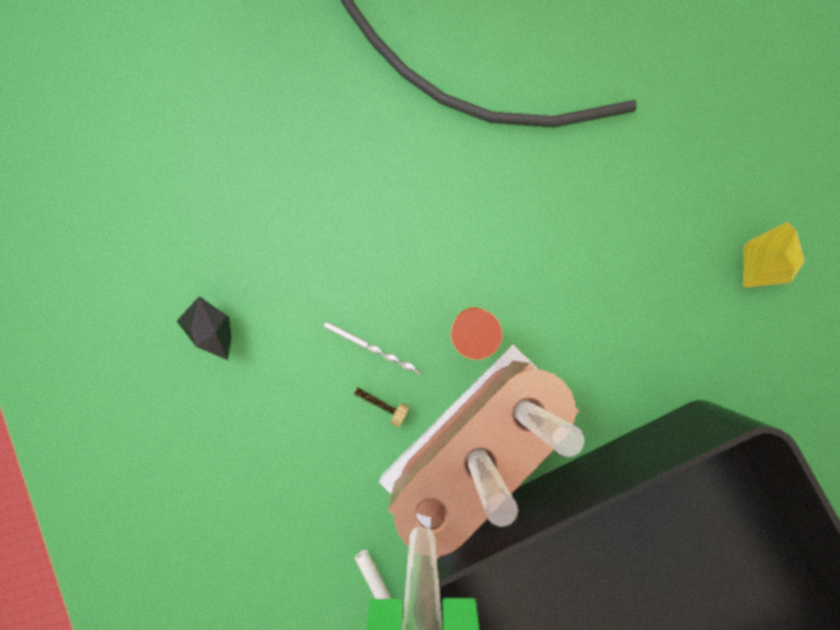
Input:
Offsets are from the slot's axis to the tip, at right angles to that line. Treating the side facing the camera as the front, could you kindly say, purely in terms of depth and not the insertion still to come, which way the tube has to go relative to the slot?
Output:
Toward the front
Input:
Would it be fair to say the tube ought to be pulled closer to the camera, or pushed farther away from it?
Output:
pulled
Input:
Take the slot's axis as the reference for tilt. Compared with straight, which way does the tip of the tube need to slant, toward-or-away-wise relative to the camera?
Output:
Toward the camera
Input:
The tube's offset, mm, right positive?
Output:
-3.7 mm
